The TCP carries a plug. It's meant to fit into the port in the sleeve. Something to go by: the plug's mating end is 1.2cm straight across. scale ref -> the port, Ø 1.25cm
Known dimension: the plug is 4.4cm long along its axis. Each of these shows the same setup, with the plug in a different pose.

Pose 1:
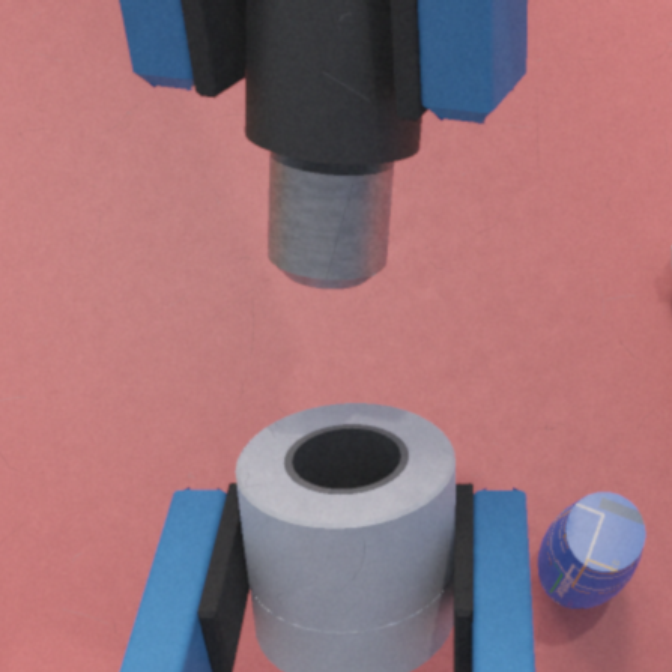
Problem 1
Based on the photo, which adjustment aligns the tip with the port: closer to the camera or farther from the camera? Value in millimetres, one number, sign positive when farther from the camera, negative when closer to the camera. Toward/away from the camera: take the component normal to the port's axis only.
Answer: +2.2
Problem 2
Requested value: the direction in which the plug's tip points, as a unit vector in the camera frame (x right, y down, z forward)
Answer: [-0.13, 0.89, 0.43]

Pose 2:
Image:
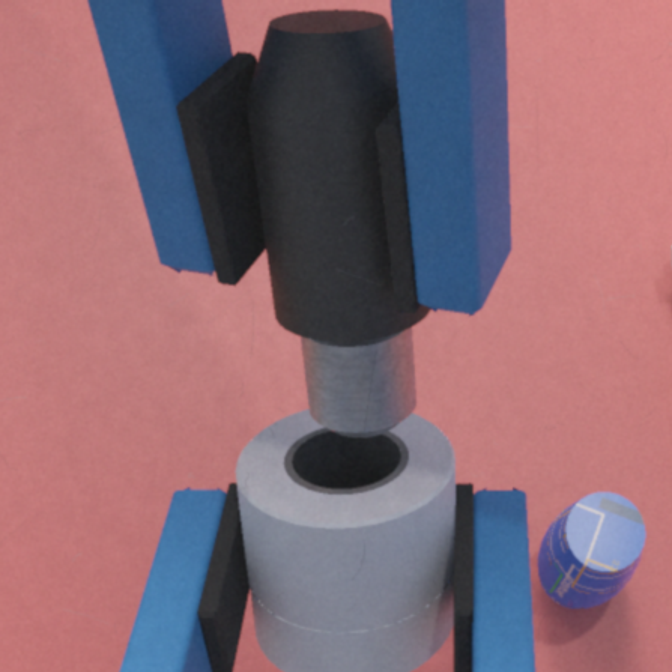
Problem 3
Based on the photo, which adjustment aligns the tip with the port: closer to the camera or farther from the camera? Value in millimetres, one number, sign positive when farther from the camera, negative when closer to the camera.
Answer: +0.5
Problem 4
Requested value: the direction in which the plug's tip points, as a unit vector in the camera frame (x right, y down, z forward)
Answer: [0.00, 0.87, 0.49]

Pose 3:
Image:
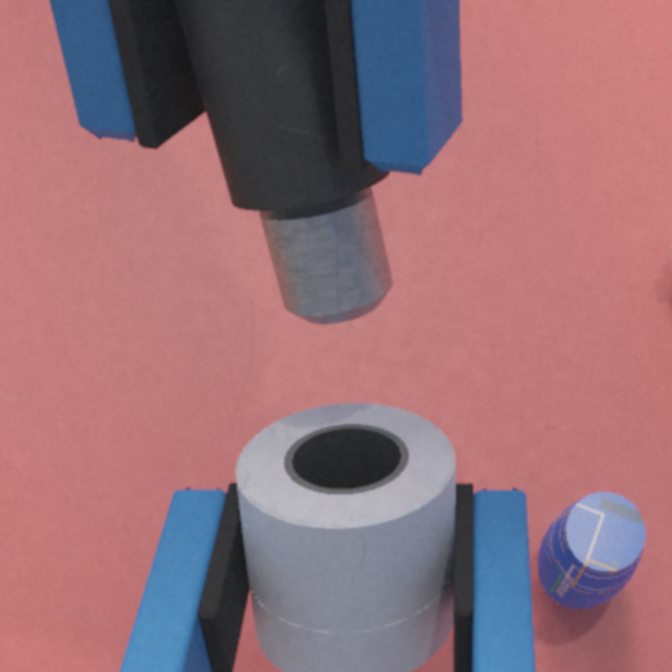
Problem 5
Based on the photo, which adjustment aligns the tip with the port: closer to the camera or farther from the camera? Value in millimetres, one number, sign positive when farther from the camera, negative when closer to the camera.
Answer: -2.2
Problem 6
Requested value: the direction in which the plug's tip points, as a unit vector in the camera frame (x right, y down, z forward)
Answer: [0.16, 0.90, 0.41]

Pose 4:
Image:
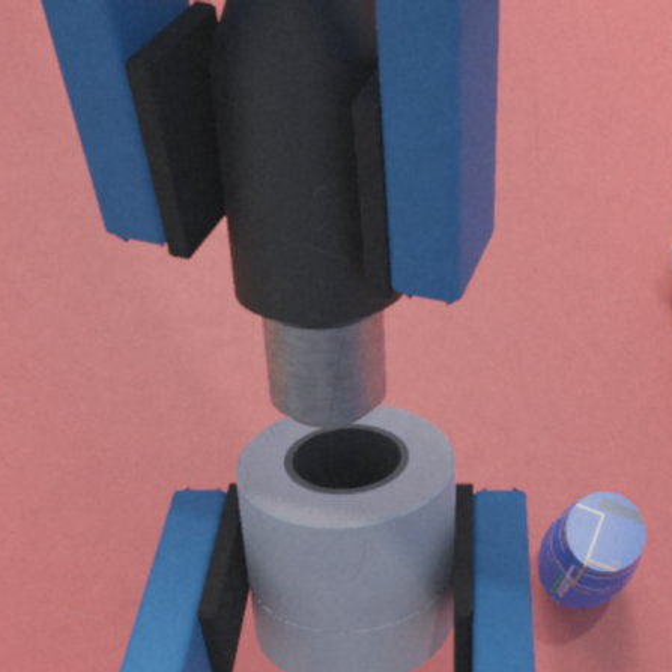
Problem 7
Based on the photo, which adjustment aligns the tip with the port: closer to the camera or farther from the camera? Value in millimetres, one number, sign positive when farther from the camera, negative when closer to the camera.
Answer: +6.7
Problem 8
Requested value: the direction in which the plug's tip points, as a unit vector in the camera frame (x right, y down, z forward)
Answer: [-0.03, 0.87, 0.49]

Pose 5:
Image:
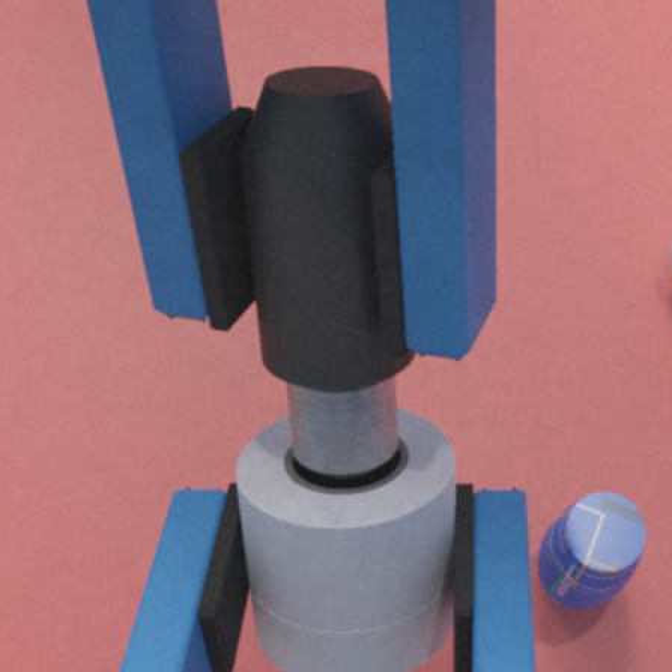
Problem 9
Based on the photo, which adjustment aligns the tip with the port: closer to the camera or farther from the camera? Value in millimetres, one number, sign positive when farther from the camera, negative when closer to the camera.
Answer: 0.0
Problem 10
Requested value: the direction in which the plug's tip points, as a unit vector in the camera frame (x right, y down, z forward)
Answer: [-0.03, 0.87, 0.49]

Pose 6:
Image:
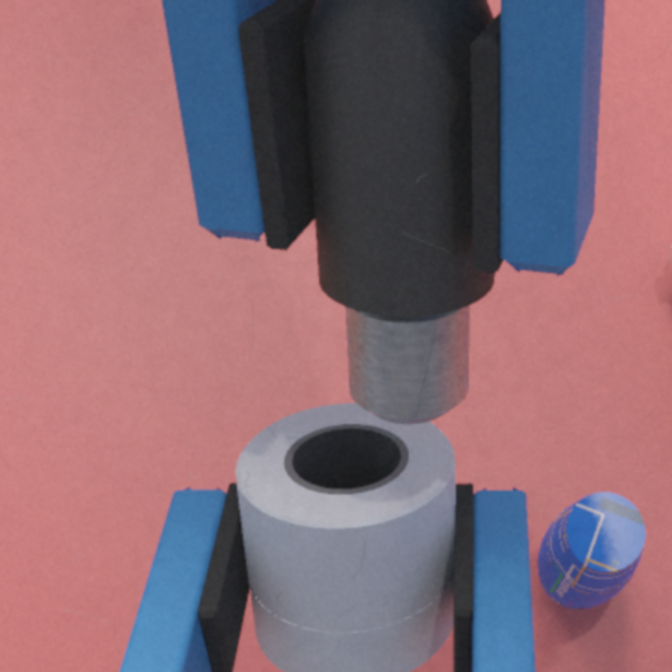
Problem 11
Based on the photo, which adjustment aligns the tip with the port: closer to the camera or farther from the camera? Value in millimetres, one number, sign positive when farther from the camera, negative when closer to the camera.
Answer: +10.6
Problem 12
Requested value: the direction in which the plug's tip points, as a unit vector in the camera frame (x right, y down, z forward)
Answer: [-0.04, 0.87, 0.49]

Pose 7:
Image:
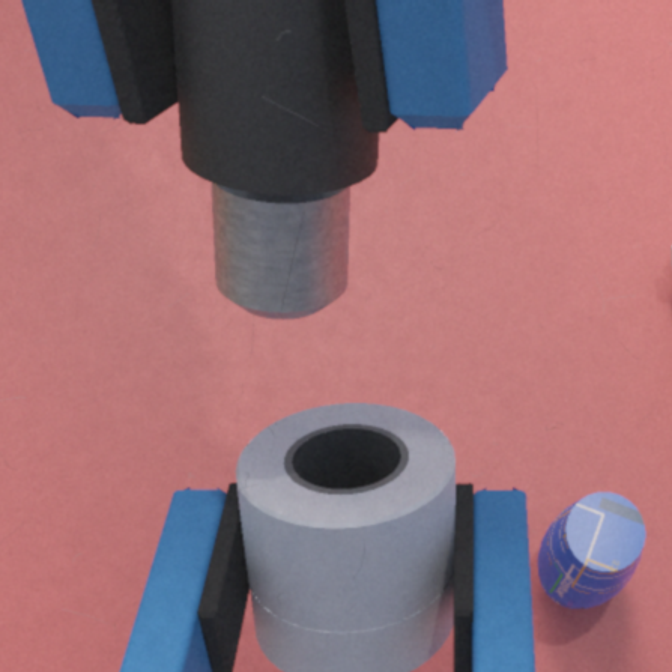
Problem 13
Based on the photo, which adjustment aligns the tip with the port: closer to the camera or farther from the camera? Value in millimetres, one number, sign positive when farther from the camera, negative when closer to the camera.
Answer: +11.0
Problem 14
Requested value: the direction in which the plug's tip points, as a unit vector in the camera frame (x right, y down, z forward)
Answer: [-0.11, 0.84, 0.52]

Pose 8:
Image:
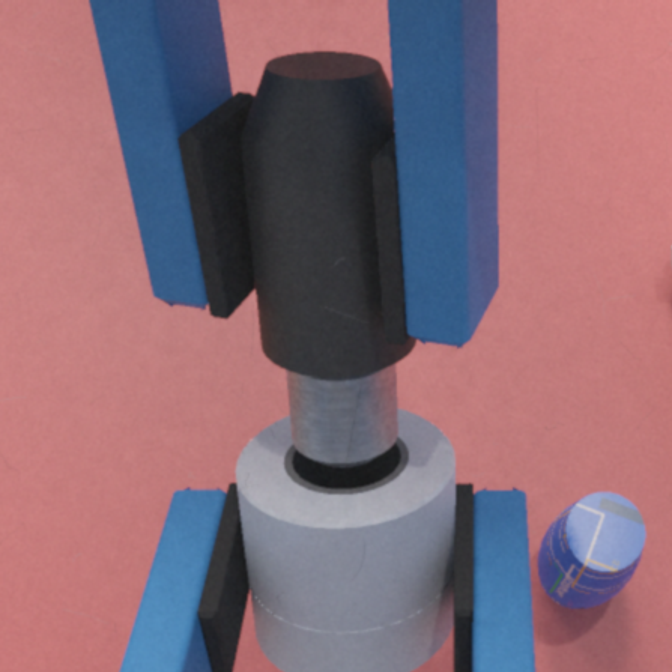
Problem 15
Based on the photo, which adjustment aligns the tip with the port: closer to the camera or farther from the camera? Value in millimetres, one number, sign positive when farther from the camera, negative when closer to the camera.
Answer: 0.0
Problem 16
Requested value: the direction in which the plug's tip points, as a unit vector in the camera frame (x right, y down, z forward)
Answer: [-0.03, 0.87, 0.49]
